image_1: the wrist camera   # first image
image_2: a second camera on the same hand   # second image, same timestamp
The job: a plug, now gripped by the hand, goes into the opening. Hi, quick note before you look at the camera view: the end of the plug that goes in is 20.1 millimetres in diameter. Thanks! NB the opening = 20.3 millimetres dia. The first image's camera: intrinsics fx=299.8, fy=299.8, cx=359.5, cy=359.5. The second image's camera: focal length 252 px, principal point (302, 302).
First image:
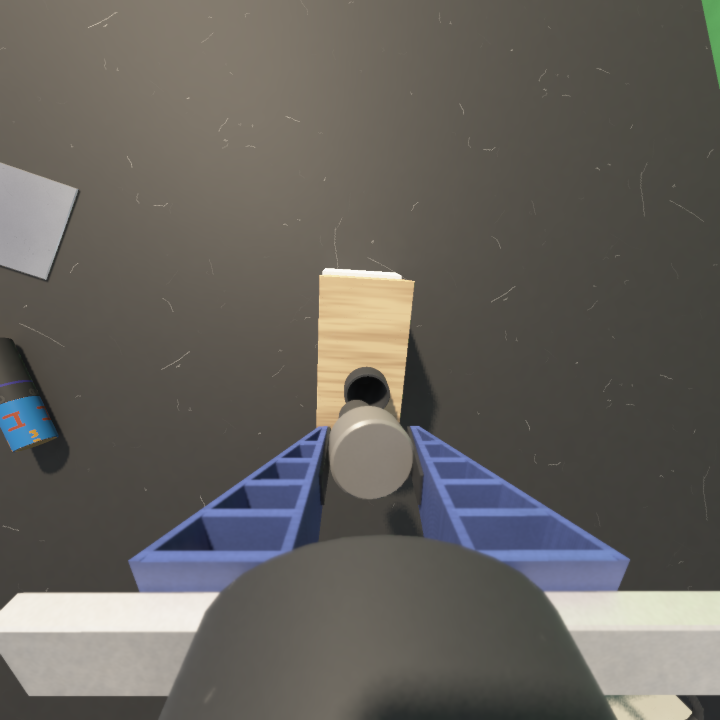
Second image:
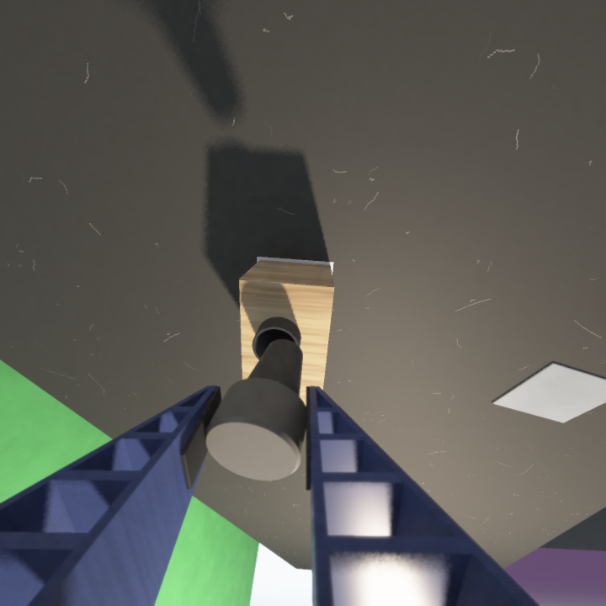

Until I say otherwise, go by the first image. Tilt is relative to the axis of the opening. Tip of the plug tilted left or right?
Left
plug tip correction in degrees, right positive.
7
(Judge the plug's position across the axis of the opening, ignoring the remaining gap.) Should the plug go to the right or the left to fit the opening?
It should go to the right.
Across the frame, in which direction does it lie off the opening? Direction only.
left
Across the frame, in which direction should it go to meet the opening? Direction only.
right
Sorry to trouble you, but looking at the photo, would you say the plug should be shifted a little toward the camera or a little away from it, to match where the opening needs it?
toward
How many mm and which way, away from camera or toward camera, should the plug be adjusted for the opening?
4.1 mm toward the camera.
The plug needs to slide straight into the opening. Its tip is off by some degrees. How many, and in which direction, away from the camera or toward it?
6 degrees, away from the camera.
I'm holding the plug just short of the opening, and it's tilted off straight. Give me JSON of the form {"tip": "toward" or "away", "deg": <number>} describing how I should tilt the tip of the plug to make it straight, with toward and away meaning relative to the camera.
{"tip": "toward", "deg": 6}
